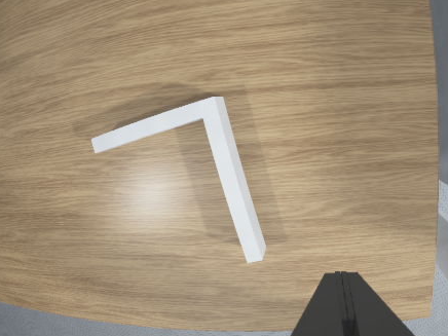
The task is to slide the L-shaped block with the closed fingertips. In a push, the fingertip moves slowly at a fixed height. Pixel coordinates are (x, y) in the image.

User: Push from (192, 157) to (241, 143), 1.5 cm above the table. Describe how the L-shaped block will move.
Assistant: It slides along with almost no turn.
